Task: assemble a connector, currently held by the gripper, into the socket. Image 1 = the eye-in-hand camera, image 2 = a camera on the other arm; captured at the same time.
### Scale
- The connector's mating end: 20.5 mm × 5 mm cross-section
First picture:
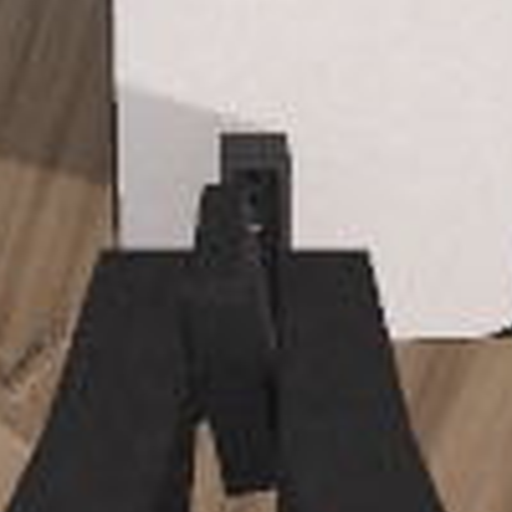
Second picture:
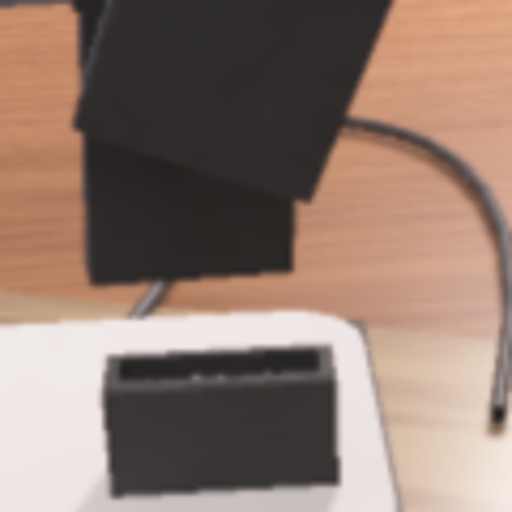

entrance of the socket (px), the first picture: x=255, y=250
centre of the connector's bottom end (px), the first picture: x=239, y=264
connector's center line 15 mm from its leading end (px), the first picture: x=236, y=321
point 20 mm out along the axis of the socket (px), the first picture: x=259, y=309
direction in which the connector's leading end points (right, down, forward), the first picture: [0.01, -0.27, 0.96]
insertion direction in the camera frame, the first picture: [-0.02, -0.20, 0.98]
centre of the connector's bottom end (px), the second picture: x=189, y=271
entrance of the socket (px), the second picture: x=219, y=365
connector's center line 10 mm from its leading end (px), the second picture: x=189, y=178
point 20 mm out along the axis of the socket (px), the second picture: x=208, y=185
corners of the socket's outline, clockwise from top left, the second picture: x=119, y=358, x=318, y=348, x=321, y=372, x=116, y=383
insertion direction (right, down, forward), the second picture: [0.02, 0.91, 0.42]
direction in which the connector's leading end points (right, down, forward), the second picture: [-0.05, 0.89, 0.44]
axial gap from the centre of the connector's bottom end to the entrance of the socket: 1.2 cm
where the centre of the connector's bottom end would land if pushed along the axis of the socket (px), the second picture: x=196, y=375
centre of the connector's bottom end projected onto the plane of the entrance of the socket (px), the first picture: x=238, y=232

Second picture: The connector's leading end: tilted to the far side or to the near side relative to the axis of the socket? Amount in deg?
far side, 2°

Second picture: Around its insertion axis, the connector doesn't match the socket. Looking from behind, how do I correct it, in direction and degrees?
Clockwise by 10°

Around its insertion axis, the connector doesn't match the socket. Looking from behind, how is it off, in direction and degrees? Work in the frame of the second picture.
Counter-clockwise by 10°

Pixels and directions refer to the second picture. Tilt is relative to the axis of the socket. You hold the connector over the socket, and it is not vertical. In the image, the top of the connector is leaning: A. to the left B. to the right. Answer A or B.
B

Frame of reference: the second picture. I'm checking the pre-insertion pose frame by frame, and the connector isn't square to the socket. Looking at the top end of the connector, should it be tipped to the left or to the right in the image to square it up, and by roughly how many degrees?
To the left, about 4°

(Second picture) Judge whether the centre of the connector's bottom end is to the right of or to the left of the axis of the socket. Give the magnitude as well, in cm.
left, 0.2 cm

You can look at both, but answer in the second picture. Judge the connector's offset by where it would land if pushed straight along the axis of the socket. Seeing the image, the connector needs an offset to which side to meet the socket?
The right

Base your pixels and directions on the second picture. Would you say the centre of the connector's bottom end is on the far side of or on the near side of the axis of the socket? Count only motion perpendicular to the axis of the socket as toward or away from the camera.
near side

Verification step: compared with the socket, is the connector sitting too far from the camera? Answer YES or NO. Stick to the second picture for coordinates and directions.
NO

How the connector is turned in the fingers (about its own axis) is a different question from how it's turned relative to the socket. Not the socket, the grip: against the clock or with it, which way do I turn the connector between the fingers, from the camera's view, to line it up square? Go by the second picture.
with

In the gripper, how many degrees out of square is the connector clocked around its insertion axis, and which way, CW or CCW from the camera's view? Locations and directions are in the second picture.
10° CCW

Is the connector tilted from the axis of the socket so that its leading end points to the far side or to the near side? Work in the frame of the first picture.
near side

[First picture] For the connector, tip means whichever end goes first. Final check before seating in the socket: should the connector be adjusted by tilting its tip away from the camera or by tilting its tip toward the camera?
It should be adjusted by tilting its tip 4° away from the camera.

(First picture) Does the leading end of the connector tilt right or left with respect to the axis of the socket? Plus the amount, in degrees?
right, 2°

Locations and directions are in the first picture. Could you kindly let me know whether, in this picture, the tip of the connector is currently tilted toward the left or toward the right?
The tip is tilted toward the right.
